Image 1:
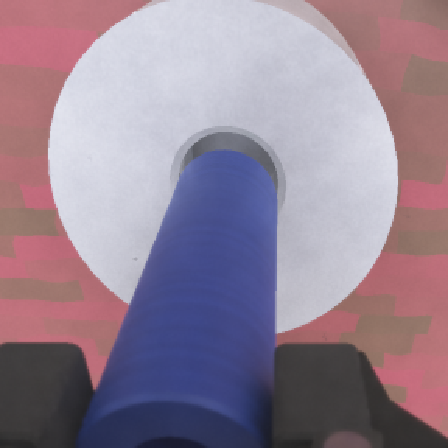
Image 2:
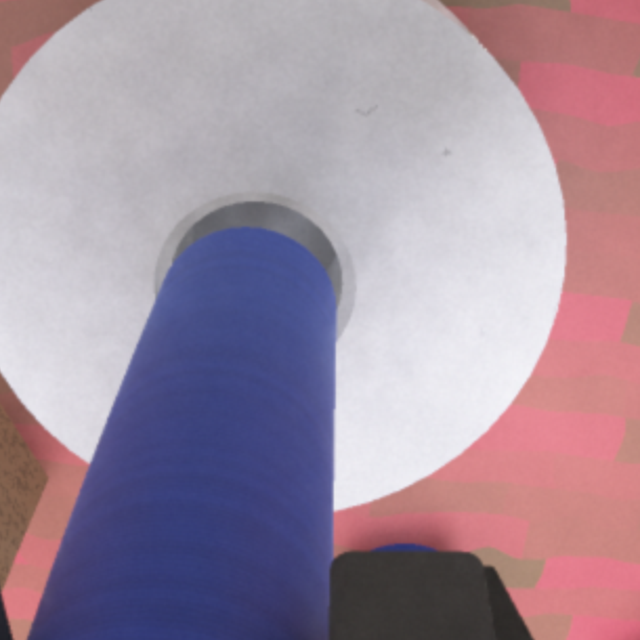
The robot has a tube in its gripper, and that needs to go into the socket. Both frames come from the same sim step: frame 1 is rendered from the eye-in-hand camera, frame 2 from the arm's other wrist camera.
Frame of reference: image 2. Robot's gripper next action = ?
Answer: It's lined up and straight, so push it straight in.

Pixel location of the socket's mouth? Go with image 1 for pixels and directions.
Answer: [228, 186]

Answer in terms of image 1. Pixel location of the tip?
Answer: [226, 201]

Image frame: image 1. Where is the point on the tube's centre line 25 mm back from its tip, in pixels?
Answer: [217, 251]

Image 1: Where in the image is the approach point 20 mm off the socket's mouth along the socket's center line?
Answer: [221, 221]

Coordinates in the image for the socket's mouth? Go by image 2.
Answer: [254, 288]

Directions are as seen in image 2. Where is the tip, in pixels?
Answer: [247, 310]

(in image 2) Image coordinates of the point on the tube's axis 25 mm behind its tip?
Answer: [228, 399]

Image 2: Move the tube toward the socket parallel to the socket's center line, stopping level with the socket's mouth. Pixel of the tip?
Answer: [252, 286]

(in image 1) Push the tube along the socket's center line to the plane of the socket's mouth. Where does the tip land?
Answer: [229, 187]
